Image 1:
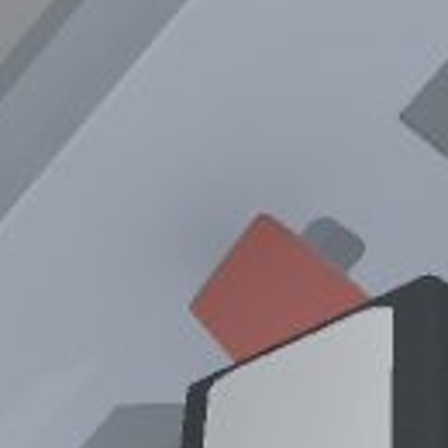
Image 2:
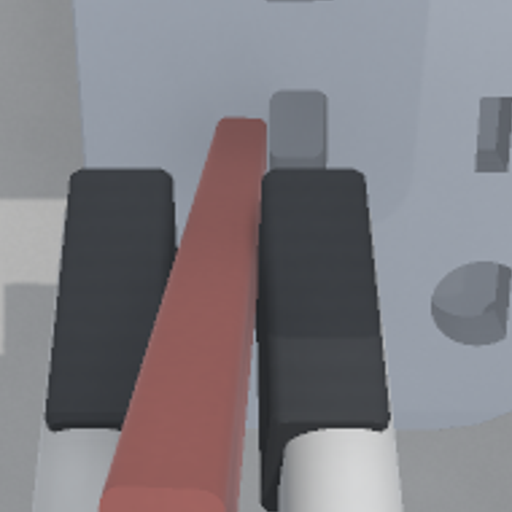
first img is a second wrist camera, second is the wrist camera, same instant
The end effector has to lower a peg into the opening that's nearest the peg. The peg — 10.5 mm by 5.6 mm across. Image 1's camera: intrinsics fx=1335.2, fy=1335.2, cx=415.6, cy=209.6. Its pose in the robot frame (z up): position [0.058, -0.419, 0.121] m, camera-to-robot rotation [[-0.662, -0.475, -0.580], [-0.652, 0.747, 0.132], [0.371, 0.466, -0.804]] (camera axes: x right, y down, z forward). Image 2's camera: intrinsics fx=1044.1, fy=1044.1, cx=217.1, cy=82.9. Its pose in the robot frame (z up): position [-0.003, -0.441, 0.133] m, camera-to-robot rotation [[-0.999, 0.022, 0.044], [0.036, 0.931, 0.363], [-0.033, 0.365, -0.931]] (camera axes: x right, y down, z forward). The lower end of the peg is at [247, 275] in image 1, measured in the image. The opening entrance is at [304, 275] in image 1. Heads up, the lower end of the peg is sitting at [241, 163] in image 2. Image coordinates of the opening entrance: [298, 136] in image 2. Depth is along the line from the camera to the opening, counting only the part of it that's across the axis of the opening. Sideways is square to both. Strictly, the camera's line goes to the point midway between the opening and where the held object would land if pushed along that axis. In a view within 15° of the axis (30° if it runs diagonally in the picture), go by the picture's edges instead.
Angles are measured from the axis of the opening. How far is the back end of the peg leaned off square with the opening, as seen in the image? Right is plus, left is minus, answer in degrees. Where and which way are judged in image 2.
-2°

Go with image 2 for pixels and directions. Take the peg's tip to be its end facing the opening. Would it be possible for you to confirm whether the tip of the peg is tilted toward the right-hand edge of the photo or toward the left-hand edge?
It is tilted toward the right-hand edge.

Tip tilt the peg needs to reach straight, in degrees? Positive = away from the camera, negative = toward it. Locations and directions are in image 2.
-10°

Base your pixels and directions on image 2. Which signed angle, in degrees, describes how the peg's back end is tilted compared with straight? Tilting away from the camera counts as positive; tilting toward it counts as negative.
-10°

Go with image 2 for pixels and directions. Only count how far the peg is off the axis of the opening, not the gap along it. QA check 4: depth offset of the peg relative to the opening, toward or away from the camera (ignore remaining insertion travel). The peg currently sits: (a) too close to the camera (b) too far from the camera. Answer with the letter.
b

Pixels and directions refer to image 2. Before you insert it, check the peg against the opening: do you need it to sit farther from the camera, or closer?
Closer

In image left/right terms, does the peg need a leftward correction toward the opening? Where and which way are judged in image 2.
No
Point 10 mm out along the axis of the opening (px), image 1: [341, 336]
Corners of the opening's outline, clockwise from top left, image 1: [321, 210], [371, 245], [289, 338], [236, 306]
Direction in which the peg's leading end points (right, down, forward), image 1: [-0.46, -0.31, 0.83]
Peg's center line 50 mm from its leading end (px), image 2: [203, 369]
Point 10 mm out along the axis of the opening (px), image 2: [302, 175]
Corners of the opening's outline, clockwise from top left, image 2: [269, 90], [328, 89], [326, 181], [270, 181]
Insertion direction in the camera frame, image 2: [0.03, -0.36, 0.93]
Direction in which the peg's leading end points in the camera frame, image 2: [0.07, -0.19, 0.98]
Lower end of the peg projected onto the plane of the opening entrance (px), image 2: [241, 151]
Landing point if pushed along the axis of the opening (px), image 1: [237, 257]

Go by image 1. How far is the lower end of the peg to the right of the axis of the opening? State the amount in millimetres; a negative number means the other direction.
-4.3

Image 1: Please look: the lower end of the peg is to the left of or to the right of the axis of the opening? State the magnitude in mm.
Left, 4.3 mm
